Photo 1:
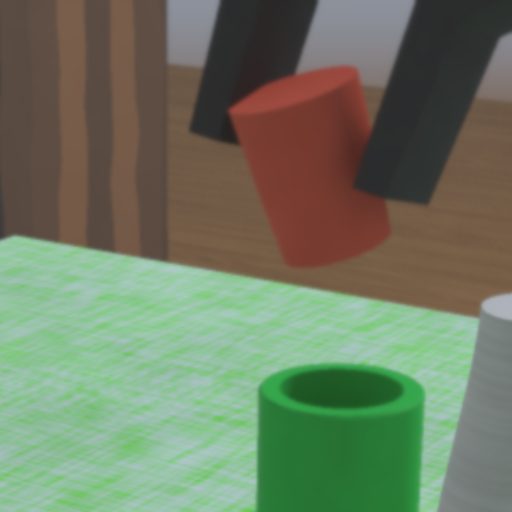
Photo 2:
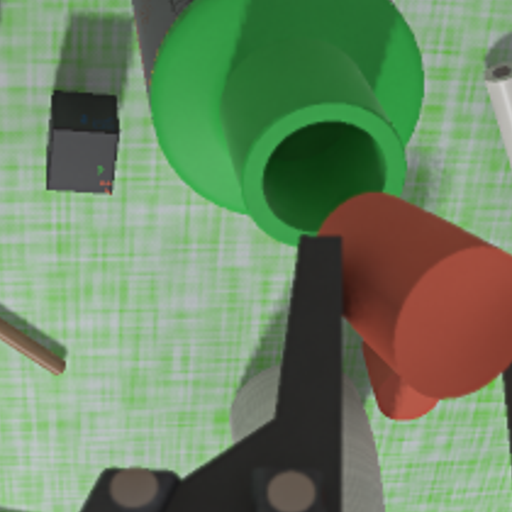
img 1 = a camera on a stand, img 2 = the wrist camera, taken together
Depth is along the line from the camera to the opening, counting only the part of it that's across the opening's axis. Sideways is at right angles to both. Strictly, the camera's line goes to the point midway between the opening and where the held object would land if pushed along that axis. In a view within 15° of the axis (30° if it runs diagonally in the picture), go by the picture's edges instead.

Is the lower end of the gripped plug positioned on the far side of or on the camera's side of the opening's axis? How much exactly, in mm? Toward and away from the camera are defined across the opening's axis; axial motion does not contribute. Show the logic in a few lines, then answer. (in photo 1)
Photo 1: leading end at (337,245), opening at (341,388)
Photo 2: leading end at (367,251), opening at (325,178)
Let g be the gap along the axis, d the offset away from photo 1's camera, and s the offset to the right in photo 1
s ≈ -1.3 mm
In photo 1 it looks 20.8 mm out along the axis: 0.95 g + 0.33 d = 20.8
In photo 2 it looks 10.9 mm out along the axis: 0.51 g + 0.86 d + 0.03 s = 10.9
Solving: g = 22.0 mm, d = -0.3 mm
Answer: Camera's side, 0.3 mm
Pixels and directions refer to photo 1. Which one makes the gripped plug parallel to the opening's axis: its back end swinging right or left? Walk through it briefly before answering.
Leading end at (337,245)
20 mm back along its center line: (300,116)
If it were straight, that would be at (341,109)
The difference has a component of 41.2 px left
At about 7.05 px/mm, that's 41.2 / 7.05 = 5.8 mm
Its back end leans asin(5.8 / 20) = 17° that way, so its leading end points right
Answer: Right
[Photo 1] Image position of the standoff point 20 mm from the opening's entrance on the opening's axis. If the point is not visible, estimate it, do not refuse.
(345,259)
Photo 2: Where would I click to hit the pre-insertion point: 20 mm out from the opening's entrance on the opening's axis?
(356,249)
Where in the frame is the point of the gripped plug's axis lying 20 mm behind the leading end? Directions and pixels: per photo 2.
(448,311)
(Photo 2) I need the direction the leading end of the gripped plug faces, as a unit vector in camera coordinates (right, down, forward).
[-0.42, -0.40, 0.82]
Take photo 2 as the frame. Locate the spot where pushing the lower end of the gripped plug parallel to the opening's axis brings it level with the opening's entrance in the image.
(331,171)
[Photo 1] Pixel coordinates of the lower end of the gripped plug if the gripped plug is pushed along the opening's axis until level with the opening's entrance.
(333,389)
